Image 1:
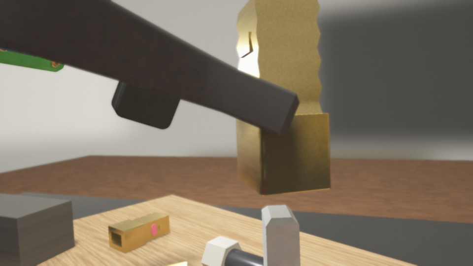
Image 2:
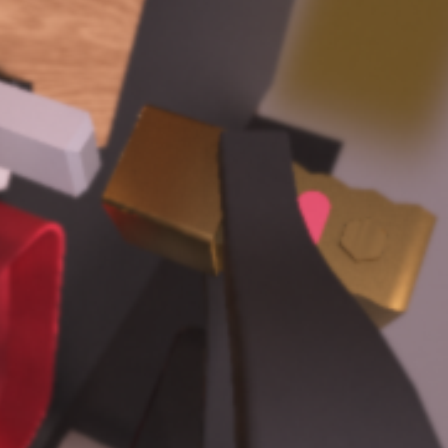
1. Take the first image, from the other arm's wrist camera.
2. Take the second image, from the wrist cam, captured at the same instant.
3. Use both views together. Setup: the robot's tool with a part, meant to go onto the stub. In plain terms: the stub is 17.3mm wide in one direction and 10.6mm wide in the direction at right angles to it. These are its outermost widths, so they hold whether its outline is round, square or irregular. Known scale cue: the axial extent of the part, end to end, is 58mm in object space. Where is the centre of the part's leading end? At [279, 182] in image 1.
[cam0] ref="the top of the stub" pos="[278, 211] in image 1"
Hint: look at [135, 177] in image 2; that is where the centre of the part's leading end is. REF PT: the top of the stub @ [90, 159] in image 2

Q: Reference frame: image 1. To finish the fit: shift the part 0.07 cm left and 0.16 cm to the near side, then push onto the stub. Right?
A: No. That move goes the wrong way. Turn the part 14° clockwise, as seen from its back end. Shift the part 0.07 cm left and 0.16 cm to the far side. Then slide it straight on.
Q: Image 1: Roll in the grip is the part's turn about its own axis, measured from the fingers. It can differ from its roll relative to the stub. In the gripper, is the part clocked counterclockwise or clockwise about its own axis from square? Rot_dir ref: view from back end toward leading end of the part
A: counterclockwise
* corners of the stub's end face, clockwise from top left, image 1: [267, 205], [285, 204], [291, 217], [271, 218]
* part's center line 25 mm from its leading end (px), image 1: [277, 107]
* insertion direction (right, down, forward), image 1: [0.04, 1.00, 0.06]
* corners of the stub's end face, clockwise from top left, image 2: [94, 128], [100, 165], [87, 187], [79, 151]
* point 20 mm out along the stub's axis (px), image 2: [175, 190]
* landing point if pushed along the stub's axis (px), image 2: [92, 161]
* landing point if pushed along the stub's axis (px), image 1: [280, 212]
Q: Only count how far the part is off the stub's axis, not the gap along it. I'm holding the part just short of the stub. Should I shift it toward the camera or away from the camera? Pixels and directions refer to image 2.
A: I should shift it toward the camera.
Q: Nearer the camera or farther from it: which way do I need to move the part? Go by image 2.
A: Nearer the camera.
